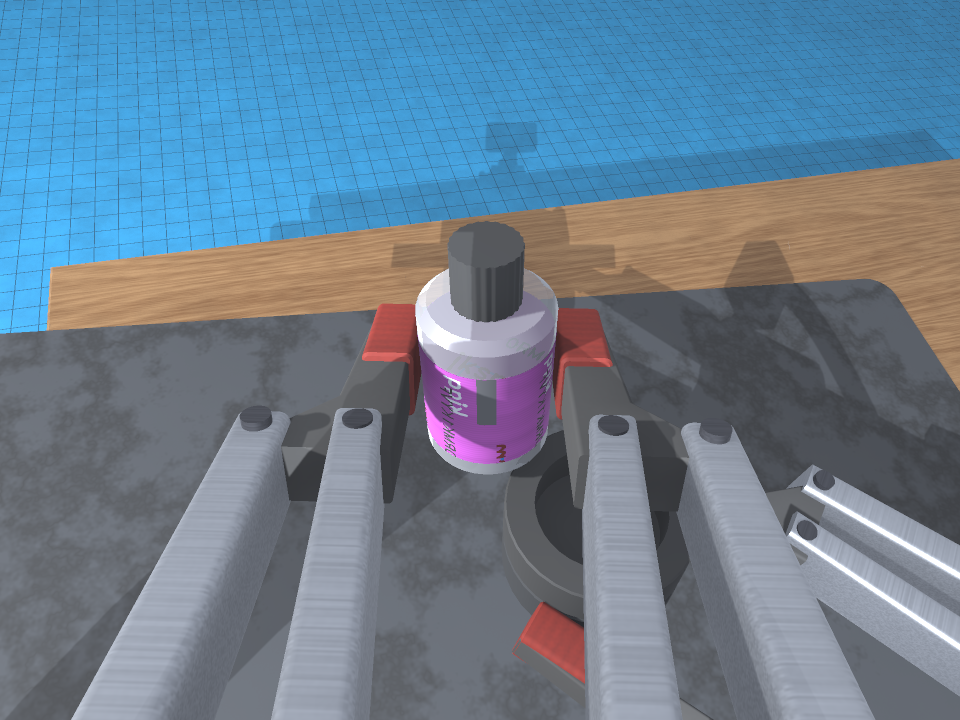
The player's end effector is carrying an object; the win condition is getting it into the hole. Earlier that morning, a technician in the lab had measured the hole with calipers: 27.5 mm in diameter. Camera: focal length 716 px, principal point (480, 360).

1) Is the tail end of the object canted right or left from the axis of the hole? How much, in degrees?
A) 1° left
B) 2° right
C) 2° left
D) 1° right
C

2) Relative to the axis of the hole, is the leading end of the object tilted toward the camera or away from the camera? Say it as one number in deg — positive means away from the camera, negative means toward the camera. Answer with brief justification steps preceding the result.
If it were straight, the object would be seen about 34° from end-on
It's seen about 38° from end-on
Its tail end leans 38 - 34 = 4° away from the camera, so its leading end points toward the camera
=> -4

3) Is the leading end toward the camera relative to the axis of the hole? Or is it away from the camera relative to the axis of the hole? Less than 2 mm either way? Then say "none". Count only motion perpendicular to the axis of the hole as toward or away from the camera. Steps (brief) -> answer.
Leading end at (487, 430), hole at (601, 505)
Gap along the axis ≈ 1.9 mm
Pushed straight in, it lands at (487, 435)
Its miss has a component of 53.0 px away from the camera
Scale that way ≈ 4.06 px/mm
Offset = 53.0 / 4.06 = 13.1 mm
=> Away

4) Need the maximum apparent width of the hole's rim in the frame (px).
137 px

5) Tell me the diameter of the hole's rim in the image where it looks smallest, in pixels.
117 px

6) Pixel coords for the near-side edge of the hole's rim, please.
(597, 568)

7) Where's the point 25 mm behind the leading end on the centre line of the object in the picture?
(487, 350)

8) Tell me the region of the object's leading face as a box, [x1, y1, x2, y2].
[437, 392, 537, 471]

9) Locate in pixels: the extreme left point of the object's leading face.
(438, 424)

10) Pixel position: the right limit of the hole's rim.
(669, 515)

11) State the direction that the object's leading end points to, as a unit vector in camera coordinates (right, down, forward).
[0.01, 0.69, 0.72]

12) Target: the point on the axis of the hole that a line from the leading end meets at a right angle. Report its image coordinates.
(602, 501)
